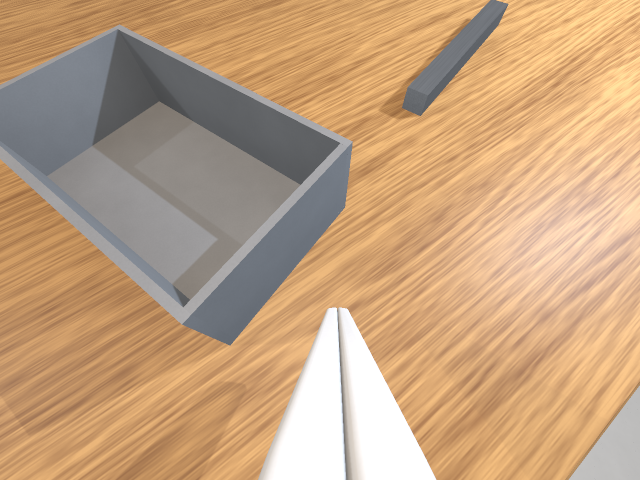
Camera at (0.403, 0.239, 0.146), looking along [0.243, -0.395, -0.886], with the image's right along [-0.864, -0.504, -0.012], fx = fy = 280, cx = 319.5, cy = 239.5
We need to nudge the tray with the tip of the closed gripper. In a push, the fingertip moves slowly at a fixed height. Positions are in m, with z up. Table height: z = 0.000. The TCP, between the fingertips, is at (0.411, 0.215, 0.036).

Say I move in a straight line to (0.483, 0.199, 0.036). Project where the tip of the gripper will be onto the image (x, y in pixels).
(220, 206)

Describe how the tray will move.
It slides along with almost no turn.

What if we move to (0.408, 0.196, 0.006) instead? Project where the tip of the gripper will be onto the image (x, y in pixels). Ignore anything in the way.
(359, 297)

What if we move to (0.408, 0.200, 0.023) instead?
(358, 294)
